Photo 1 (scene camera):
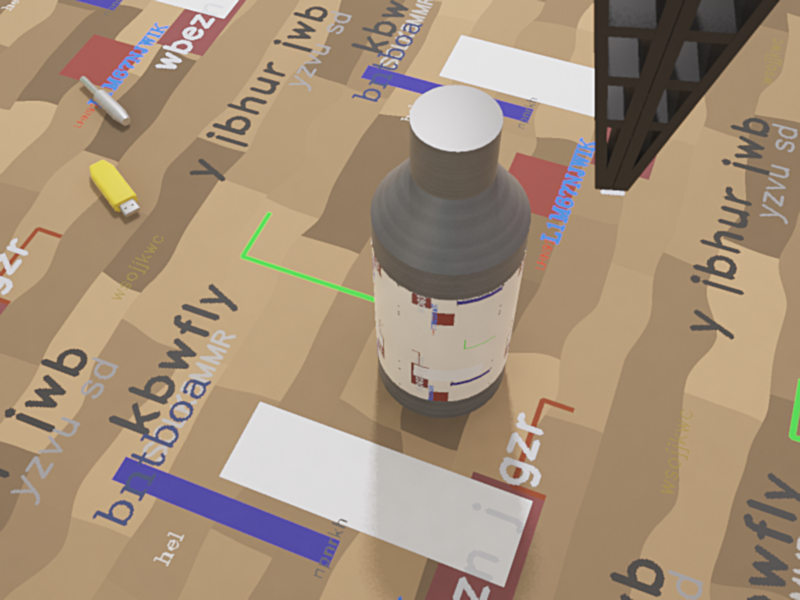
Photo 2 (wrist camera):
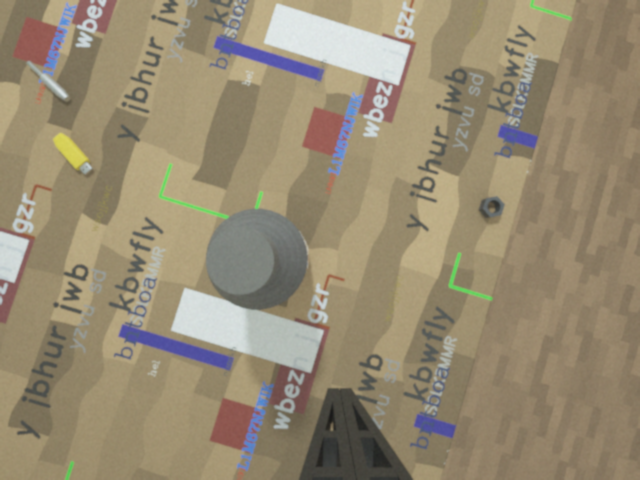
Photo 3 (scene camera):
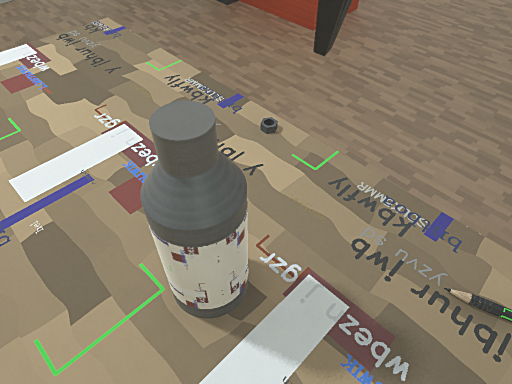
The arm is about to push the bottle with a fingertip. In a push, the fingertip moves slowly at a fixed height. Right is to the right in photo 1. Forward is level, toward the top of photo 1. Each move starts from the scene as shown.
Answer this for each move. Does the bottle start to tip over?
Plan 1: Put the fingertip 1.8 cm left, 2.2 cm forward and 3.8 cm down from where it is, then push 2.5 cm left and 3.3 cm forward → Yes
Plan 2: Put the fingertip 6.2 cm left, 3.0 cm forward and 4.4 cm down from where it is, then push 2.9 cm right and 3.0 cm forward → Yes
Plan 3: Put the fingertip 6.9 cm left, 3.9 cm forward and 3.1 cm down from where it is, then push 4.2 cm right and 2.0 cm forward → Yes
